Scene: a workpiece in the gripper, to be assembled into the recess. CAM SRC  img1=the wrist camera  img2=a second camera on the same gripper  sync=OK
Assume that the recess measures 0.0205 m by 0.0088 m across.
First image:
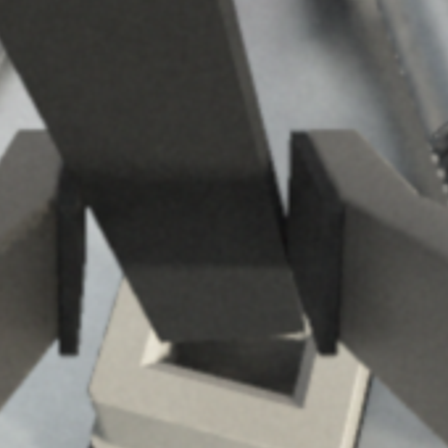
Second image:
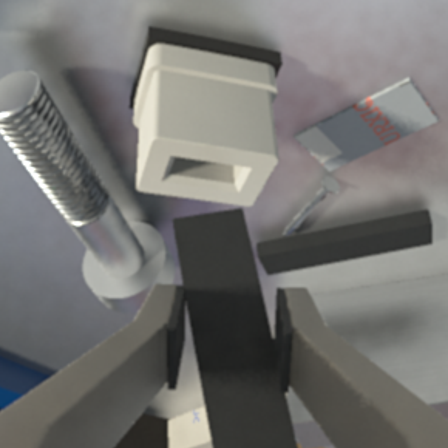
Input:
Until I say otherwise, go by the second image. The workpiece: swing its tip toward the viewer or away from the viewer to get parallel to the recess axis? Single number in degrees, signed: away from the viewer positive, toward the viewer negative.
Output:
4
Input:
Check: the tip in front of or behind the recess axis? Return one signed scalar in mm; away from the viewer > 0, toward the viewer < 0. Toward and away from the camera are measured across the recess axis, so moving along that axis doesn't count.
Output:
0
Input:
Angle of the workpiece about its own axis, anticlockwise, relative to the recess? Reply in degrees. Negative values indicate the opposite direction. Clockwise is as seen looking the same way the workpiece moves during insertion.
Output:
16
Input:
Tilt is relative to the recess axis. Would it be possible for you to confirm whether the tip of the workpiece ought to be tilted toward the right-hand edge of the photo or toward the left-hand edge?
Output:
It ought to be tilted toward the right-hand edge.
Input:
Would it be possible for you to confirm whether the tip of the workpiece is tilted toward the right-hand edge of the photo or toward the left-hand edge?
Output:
It is tilted toward the left-hand edge.
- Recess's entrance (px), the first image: (231, 347)
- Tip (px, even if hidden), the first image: (231, 313)
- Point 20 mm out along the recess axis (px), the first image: (231, 301)
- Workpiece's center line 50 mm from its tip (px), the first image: (160, 126)
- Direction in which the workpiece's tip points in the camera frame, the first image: [0.21, 0.50, 0.84]
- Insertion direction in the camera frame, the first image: [0.07, 0.45, 0.89]
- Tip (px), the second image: (207, 219)
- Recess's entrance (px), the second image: (206, 174)
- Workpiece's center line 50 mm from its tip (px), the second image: (242, 392)
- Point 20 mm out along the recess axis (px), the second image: (207, 232)
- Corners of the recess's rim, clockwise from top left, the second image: (175, 160), (244, 170), (235, 188), (168, 178)
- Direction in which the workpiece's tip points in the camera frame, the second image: [-0.19, -0.87, 0.45]
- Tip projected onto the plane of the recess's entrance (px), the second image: (206, 174)
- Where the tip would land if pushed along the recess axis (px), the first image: (231, 347)
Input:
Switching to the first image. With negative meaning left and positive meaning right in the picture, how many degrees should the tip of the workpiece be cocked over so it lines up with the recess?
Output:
-8°
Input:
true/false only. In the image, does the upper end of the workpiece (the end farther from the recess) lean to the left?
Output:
true
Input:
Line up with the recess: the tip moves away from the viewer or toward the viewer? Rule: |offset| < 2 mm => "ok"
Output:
ok
